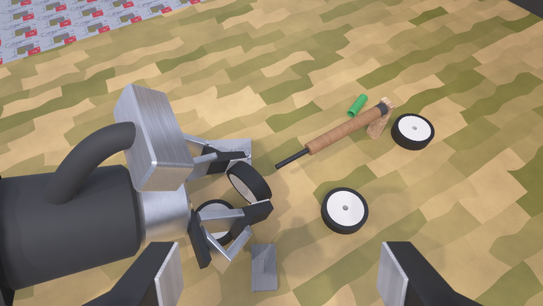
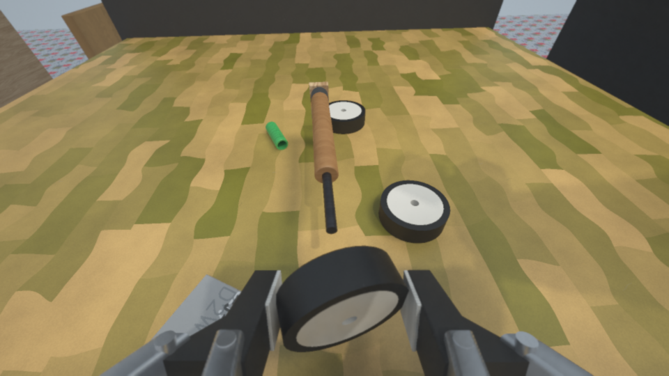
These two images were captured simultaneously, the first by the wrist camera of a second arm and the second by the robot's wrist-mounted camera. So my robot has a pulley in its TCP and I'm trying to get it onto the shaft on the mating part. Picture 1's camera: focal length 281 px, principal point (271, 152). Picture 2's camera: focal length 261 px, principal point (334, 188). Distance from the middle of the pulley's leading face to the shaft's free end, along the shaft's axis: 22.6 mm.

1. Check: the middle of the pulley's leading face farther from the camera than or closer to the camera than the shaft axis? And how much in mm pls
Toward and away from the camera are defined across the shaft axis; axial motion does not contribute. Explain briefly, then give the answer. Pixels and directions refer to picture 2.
Picture 2: leading end at (335, 282), shaft at (331, 230)
Picture 1: leading end at (254, 179), shaft at (276, 167)
Let g be the gap along the axis, d the offset away from picture 2's camera, and s the offset to the right in picture 2
s ≈ -0.4 mm
In picture 2 it looks 18.9 mm out along the axis: 0.81 g + 0.59 d = 18.9
In picture 1 it looks 22.1 mm out along the axis: 0.97 g + 0.23 d - 0.12 s = 22.1
Solving: g = 22.4 mm, d = 1.2 mm
Answer: 1.2 mm farther
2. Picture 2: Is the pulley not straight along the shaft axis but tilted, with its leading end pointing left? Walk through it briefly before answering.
Leading end at (335, 282)
10 mm back along its center line: (344, 308)
If it were straight, that would be at (337, 309)
The difference has a component of 7.3 px right
At about 2.91 px/mm, that's 7.3 / 2.91 = 2.5 mm
Its rear end leans asin(2.5 / 10) = 14° that way, so its leading end points left
Answer: Yes
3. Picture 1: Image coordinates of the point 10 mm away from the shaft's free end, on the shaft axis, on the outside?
(266, 172)
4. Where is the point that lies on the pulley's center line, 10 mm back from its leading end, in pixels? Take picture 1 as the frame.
(246, 186)
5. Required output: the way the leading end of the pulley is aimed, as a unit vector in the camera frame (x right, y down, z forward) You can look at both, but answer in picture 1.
[0.69, -0.61, 0.38]
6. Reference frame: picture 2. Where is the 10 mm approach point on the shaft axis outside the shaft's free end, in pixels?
(333, 250)
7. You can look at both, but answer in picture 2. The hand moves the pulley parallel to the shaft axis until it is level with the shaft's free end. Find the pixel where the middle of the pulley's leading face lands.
(330, 232)
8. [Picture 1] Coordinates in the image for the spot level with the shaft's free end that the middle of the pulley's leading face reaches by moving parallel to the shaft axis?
(276, 167)
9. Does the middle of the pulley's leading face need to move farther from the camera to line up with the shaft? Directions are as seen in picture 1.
No
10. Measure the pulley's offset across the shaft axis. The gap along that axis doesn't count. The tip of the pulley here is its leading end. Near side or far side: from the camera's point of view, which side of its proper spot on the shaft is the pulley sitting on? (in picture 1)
Far side
